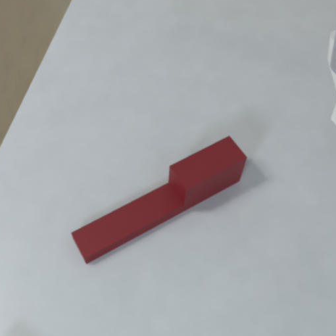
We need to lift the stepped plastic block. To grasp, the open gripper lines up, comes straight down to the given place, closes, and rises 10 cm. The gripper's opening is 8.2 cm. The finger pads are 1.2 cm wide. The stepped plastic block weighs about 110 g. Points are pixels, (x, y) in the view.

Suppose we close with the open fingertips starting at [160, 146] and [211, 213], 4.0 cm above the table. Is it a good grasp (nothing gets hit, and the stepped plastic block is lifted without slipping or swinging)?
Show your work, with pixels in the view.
Way in: clear.
The fingers overlap it by 0.6 cm from their tips.
Width at the pads: 2.8 cm
Once gripped, the pads press on it head-on.
Weight: about 110 g
Center of mass: [180, 189], 0.2 cm horizontally from the middle of where it's gripped
The pads can hold that.
Answer: Yes.
